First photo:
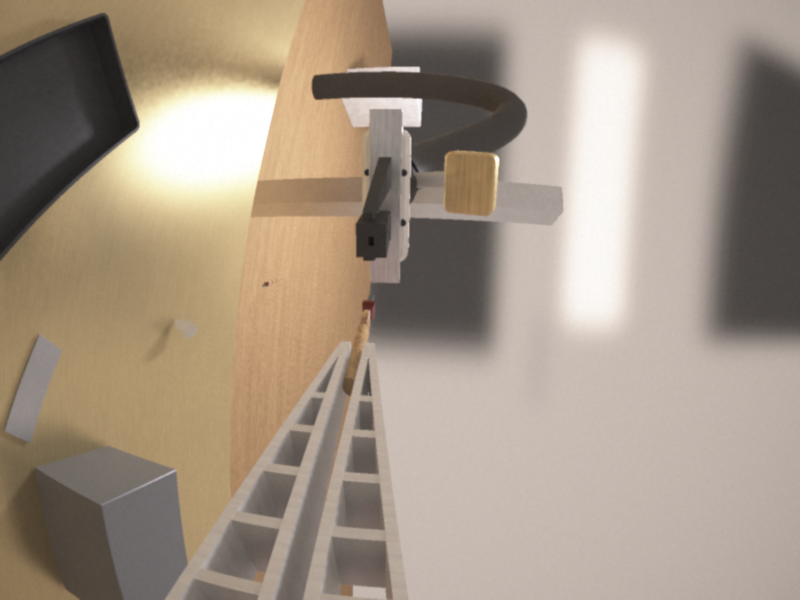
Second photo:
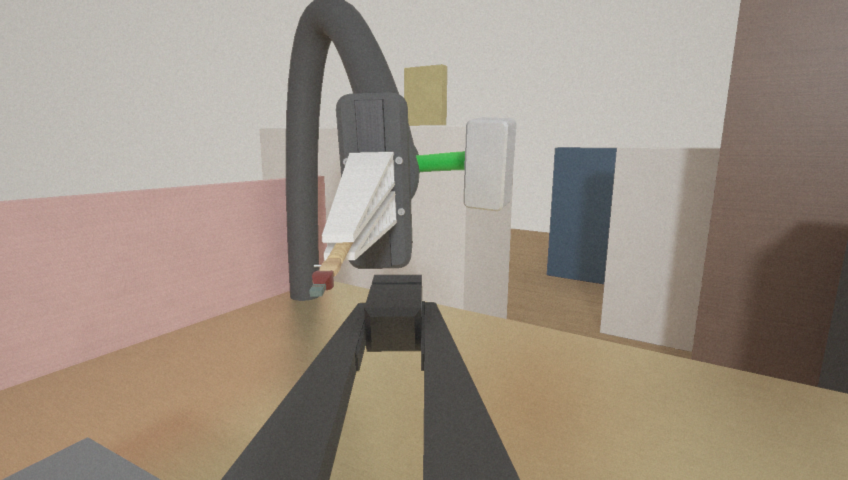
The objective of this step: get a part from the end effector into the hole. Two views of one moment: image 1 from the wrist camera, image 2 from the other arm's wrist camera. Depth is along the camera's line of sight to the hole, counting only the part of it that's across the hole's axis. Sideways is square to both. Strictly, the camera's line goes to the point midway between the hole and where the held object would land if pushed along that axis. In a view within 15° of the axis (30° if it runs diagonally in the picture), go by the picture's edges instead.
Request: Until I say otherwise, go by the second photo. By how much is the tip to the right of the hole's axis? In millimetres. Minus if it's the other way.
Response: -23
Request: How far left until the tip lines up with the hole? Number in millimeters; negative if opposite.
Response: -23
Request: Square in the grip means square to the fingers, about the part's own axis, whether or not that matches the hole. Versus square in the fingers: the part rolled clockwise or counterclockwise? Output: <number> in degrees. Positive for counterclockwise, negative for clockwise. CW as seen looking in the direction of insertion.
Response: 0.0
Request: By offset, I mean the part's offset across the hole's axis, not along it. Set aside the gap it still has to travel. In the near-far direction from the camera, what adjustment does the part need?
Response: Move it nearer the camera.
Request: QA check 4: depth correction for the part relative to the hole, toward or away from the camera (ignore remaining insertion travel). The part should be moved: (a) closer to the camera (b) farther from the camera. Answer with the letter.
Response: a
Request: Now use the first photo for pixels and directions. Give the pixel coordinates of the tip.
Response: [371, 298]
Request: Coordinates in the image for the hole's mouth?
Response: [371, 241]
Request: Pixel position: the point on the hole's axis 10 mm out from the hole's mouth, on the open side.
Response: [368, 248]
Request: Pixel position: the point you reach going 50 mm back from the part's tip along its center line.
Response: [355, 365]
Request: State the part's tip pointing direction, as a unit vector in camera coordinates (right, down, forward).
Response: [0.03, -0.41, 0.91]
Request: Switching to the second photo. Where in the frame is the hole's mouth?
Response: [398, 293]
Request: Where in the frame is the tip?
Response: [315, 293]
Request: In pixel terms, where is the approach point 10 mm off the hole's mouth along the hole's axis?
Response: [400, 280]
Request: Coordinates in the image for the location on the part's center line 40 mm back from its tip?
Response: [340, 250]
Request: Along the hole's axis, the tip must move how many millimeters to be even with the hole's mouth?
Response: 1 mm
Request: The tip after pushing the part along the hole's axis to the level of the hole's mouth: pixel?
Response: [315, 294]
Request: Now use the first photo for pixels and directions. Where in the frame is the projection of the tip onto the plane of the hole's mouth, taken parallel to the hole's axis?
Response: [371, 298]
